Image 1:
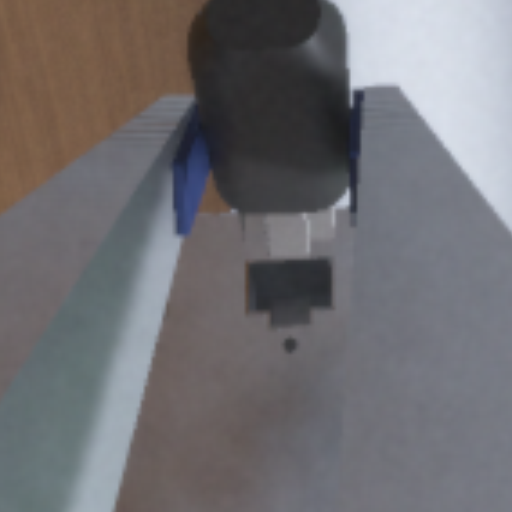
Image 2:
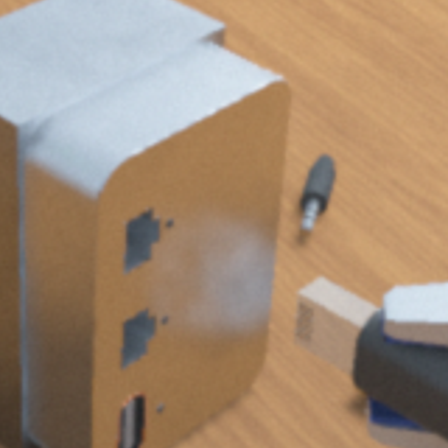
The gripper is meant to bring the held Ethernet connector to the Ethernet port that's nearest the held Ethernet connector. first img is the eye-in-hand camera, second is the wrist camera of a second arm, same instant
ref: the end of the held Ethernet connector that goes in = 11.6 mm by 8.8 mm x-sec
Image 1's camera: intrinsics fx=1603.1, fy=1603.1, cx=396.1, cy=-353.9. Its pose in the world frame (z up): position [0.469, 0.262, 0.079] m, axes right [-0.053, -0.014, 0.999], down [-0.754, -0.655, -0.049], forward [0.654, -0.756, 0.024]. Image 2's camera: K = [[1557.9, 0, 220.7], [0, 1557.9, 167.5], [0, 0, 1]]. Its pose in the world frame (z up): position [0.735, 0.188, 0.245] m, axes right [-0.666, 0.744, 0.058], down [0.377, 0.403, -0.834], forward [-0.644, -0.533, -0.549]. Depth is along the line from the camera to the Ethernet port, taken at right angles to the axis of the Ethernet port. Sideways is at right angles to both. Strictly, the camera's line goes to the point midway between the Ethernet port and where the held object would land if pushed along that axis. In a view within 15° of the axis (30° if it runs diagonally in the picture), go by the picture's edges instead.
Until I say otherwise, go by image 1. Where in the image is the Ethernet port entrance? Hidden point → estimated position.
(289, 285)
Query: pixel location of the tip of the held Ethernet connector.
(290, 215)
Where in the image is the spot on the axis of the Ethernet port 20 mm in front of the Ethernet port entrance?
(280, 234)
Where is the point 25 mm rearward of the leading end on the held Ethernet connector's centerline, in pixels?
(279, 134)
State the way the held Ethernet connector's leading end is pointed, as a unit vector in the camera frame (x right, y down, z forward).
[0.00, 0.65, 0.76]
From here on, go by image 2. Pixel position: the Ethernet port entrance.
(138, 241)
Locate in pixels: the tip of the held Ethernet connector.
(306, 309)
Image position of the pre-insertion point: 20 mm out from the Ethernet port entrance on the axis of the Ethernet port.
(214, 286)
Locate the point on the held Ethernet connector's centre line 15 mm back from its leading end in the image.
(371, 346)
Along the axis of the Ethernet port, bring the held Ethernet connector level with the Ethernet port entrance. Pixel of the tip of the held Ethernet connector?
(155, 221)
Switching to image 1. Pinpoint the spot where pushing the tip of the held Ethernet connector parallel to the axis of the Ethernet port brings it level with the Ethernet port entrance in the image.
(306, 316)
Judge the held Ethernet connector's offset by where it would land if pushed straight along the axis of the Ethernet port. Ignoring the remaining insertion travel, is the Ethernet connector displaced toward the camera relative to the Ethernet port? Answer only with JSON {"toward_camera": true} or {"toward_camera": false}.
{"toward_camera": true}
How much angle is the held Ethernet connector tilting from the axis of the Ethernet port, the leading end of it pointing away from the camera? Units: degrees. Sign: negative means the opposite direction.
0
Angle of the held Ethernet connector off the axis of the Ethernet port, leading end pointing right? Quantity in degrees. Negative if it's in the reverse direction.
-1
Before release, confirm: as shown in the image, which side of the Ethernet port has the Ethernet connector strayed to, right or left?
Right
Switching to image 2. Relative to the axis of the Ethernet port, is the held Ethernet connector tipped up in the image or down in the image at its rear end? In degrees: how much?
1° up
